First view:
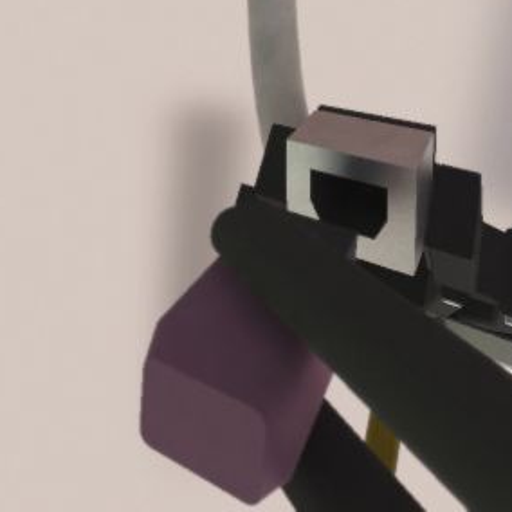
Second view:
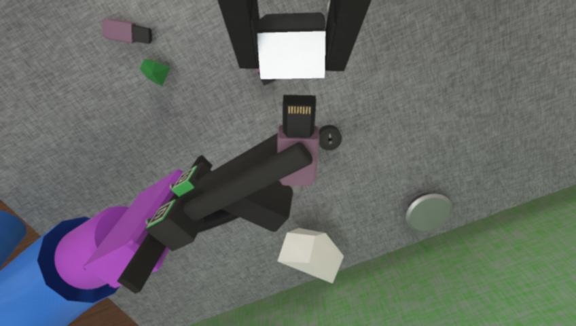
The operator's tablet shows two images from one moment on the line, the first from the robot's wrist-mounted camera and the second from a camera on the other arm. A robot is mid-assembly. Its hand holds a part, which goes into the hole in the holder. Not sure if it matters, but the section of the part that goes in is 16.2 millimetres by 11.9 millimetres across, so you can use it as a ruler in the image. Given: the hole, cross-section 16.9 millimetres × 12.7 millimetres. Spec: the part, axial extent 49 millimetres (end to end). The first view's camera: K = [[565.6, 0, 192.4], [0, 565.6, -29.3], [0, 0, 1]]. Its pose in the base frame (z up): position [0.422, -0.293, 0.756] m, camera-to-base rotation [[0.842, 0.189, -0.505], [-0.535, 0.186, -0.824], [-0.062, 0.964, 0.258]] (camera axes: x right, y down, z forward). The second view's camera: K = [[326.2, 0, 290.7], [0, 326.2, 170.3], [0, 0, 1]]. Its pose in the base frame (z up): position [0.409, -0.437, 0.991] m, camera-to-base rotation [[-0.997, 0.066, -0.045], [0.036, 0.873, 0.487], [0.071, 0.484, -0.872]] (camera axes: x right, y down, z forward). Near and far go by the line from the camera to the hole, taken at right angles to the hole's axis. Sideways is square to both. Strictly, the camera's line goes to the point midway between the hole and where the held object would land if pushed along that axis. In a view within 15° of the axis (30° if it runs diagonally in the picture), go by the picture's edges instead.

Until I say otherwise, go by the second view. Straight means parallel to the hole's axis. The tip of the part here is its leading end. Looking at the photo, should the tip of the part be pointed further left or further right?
It should be pointed further left.

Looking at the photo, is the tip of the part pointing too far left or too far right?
It's pointing too far right.

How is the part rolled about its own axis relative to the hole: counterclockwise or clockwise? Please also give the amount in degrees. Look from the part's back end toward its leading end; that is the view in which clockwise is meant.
2° clockwise

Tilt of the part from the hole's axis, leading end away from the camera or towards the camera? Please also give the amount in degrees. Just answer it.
8° towards

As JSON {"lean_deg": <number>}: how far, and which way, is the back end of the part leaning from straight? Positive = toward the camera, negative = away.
{"lean_deg": -8}

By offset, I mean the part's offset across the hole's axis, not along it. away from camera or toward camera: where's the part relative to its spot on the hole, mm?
toward camera, 3.0 mm

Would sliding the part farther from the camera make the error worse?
No

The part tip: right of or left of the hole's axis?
Right

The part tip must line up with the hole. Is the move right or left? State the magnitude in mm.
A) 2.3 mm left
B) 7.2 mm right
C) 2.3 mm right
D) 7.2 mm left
A
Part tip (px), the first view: [315, 247]
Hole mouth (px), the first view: [347, 205]
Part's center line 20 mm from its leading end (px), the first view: [280, 301]
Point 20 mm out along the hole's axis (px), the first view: [314, 258]
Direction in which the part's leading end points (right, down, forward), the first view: [0.48, -0.03, 0.87]
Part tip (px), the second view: [299, 100]
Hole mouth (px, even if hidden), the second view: [293, 71]
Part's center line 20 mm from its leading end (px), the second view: [298, 135]
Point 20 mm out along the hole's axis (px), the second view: [295, 111]
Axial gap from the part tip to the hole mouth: 12.9 mm
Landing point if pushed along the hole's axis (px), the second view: [298, 72]
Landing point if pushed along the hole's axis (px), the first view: [336, 213]

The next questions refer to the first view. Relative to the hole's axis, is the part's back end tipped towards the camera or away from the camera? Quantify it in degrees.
8° towards

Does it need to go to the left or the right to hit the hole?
right

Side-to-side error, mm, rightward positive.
-1.0 mm
